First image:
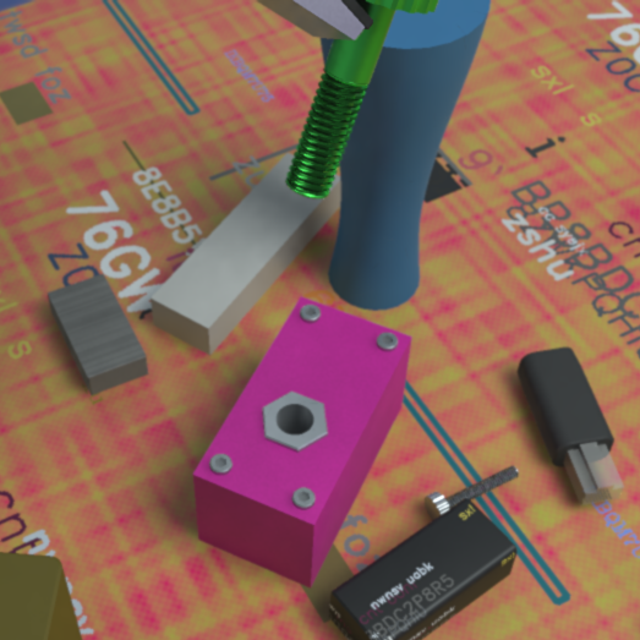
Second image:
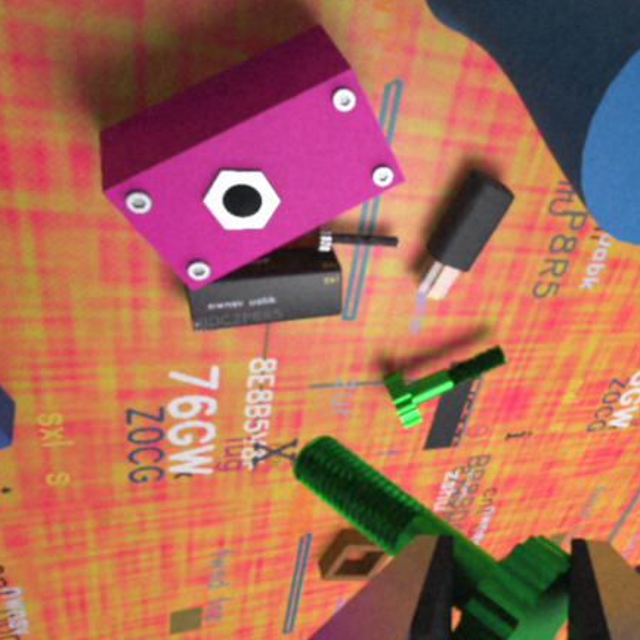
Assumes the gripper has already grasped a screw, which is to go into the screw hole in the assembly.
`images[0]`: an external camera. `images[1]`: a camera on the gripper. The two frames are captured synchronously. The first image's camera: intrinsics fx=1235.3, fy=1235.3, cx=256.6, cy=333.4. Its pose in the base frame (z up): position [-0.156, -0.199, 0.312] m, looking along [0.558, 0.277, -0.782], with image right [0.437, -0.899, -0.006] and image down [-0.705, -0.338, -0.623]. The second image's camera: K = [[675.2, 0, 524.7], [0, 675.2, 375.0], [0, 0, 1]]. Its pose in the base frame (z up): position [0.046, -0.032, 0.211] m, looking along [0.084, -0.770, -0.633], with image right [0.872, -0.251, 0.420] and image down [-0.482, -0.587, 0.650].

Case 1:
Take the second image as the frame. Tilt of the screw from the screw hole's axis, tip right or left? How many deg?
Left, 26.4°
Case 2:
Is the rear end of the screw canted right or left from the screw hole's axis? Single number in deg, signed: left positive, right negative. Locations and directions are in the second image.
-26.4
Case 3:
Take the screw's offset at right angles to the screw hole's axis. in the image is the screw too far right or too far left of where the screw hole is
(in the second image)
too far left
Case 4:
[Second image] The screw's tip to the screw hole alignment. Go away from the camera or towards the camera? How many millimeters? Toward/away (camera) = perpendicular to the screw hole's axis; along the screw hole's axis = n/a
Towards, 2.7 mm
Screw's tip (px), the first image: (306, 188)
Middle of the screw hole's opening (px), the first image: (294, 419)
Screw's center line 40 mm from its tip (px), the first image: (370, 8)
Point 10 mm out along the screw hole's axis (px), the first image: (295, 397)
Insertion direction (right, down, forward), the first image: [0.01, 0.62, 0.78]
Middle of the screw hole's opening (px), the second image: (242, 201)
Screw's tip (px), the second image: (314, 457)
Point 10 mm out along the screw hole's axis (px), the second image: (248, 220)
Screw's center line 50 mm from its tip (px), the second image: (529, 625)
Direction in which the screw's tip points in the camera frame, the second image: [-0.78, -0.45, 0.44]
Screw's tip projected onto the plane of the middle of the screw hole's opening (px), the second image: (238, 211)
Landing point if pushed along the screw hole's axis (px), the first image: (298, 428)
